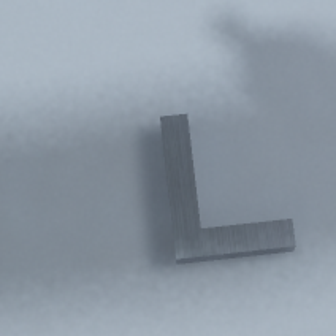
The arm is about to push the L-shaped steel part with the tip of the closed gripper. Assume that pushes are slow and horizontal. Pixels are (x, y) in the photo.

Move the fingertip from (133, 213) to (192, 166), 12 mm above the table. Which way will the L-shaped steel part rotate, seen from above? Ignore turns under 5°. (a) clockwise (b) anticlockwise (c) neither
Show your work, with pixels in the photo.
In the photo, it goes mostly right.
The center of mass is at (206, 208).
The push's line passes above the center of mass.
Pushing right, above the center of mass, turns it clockwise.
Answer: a
